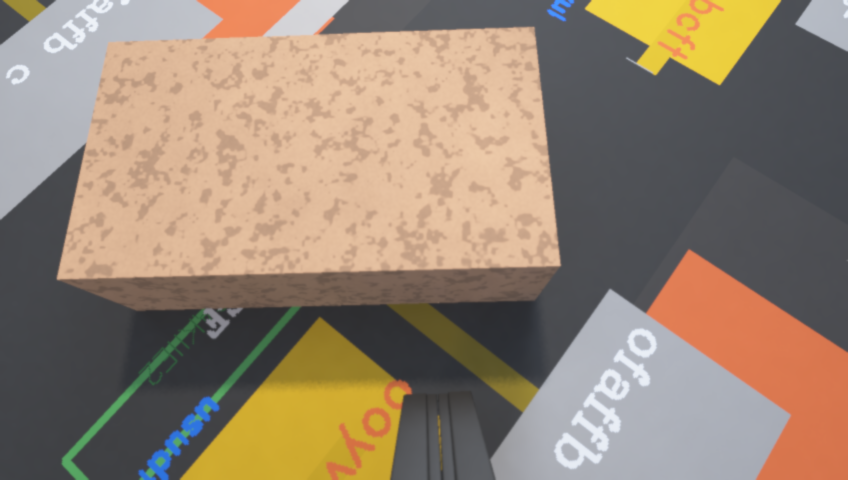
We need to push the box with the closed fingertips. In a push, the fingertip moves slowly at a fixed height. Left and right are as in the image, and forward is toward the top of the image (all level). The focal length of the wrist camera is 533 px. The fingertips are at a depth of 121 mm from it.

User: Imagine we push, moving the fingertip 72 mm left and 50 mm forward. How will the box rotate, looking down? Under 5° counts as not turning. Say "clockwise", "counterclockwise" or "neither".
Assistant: clockwise

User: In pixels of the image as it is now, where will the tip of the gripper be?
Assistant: [161, 210]

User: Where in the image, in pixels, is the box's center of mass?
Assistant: [327, 174]

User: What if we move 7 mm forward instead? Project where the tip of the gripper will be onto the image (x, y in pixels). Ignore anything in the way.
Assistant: [438, 378]
